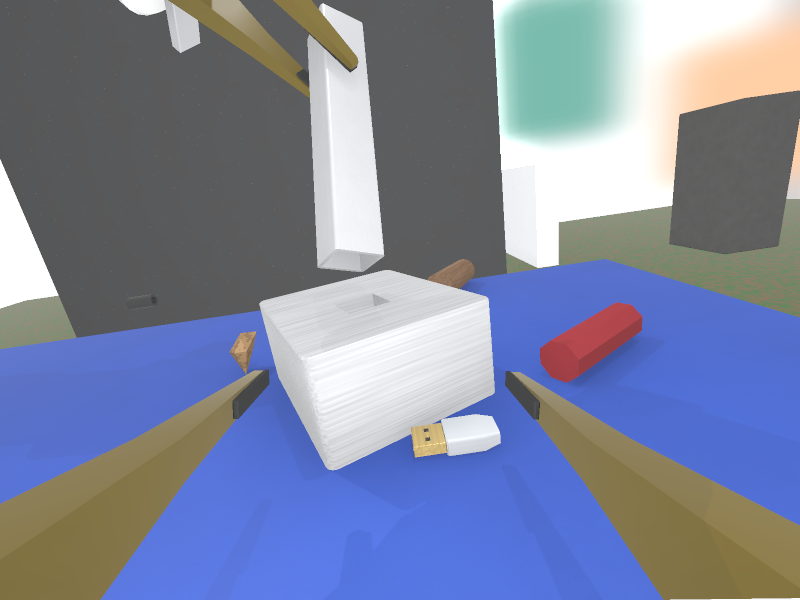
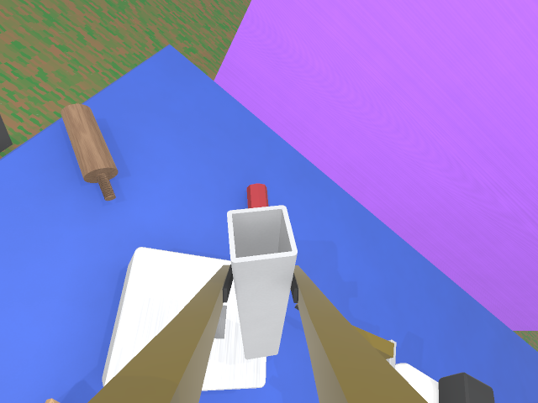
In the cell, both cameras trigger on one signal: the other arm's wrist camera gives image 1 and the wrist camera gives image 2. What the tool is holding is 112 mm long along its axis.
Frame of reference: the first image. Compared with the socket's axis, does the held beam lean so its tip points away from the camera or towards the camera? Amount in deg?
towards, 31 degrees

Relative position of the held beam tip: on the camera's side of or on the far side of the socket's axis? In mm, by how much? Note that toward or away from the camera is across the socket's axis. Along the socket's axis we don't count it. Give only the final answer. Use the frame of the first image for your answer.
camera's side, 26.1 mm

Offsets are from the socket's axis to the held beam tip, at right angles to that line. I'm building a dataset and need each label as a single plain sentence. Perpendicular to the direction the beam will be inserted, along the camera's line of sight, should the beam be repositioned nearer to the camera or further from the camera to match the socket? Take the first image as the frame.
It should be repositioned further from the camera.

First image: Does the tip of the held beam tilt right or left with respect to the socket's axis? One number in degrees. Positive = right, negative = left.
-6

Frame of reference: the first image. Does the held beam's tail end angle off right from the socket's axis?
yes

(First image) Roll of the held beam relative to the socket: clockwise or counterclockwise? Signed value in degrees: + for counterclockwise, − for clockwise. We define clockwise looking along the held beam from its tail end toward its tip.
6

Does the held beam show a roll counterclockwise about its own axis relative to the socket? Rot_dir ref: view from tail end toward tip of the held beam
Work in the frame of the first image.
yes

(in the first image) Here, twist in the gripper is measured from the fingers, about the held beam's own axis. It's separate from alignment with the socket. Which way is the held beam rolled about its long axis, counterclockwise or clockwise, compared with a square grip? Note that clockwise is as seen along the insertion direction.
counterclockwise
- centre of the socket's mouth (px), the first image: (361, 302)
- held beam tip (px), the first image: (350, 261)
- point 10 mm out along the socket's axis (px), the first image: (357, 282)
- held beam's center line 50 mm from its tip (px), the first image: (342, 149)
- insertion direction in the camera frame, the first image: [0.14, 0.95, 0.29]
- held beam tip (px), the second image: (259, 339)
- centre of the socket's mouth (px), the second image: (210, 320)
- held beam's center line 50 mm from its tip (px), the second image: (259, 308)
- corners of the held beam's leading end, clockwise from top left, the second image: (241, 325), (273, 320), (278, 354), (245, 360)
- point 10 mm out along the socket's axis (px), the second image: (215, 320)
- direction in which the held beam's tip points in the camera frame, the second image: [-0.03, 0.65, 0.76]
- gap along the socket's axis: 24.8 mm
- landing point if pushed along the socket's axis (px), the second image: (242, 339)
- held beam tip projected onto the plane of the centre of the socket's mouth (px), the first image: (361, 321)

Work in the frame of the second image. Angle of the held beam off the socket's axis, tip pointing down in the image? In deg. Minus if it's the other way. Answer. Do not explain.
18

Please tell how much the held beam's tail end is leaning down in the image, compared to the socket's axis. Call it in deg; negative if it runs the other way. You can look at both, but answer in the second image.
-18

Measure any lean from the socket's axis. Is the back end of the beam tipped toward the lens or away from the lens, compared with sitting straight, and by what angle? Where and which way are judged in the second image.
Toward the lens, 27°

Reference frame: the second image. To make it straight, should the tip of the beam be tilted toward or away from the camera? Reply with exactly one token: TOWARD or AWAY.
TOWARD
